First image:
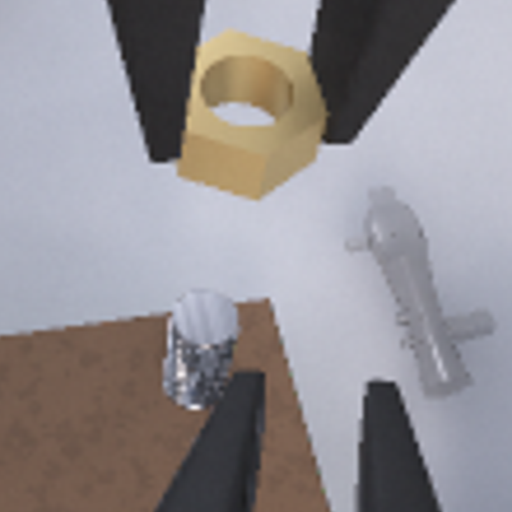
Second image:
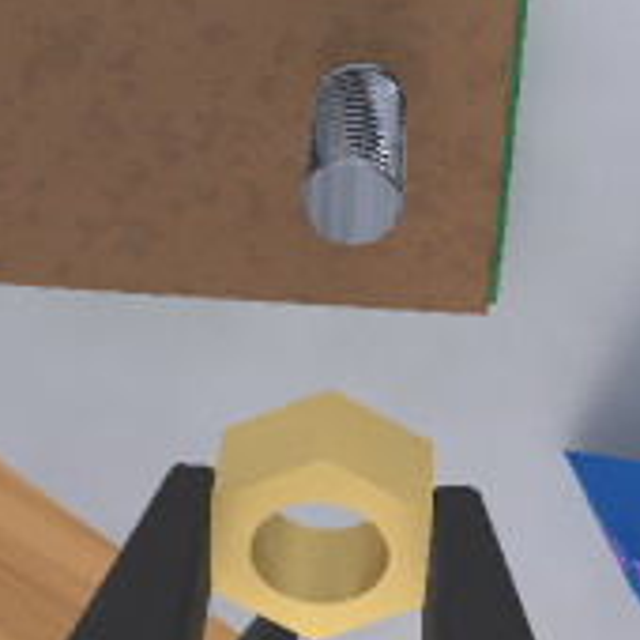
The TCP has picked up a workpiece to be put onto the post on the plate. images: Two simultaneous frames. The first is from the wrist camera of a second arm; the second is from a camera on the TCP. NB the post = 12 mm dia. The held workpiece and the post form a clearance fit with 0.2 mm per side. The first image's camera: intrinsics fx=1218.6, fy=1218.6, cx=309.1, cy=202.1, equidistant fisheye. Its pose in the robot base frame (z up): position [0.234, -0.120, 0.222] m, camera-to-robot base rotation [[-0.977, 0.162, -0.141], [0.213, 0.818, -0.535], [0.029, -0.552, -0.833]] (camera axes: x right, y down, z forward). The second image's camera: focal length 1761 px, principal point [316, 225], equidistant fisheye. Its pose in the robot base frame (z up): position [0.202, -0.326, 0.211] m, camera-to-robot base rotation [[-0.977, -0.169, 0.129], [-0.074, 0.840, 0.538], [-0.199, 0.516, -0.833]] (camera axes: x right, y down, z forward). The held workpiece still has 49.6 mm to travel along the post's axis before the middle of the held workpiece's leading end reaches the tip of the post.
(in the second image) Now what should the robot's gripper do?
It's lined up and straight, so slide it straight on.
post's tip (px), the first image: [206, 316]
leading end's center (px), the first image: [238, 137]
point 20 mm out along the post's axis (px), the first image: [217, 253]
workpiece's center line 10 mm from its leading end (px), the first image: [247, 90]
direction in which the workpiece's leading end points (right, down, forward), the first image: [-0.16, 0.57, 0.80]
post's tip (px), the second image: [352, 204]
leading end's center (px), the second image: [326, 480]
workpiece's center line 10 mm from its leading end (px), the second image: [319, 553]
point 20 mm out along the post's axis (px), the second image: [343, 301]
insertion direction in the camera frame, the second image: [0.07, -0.53, 0.85]
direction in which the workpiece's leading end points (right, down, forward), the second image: [0.07, -0.53, 0.85]
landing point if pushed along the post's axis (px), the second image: [352, 204]
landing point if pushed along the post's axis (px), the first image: [206, 316]
